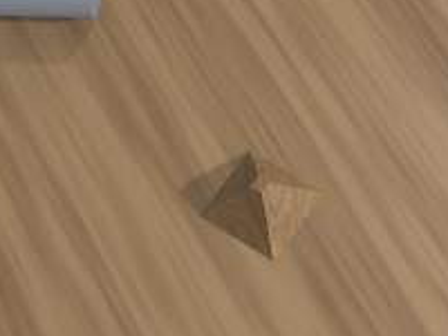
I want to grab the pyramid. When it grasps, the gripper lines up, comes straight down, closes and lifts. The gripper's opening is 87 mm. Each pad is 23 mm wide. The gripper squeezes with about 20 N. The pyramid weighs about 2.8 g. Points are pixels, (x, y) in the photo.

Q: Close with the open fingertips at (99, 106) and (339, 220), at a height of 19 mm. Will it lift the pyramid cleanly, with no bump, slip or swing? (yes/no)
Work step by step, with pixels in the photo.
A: Way in: clear.
Between the pads: nothing. They close 5 mm short of it.
Answer: no
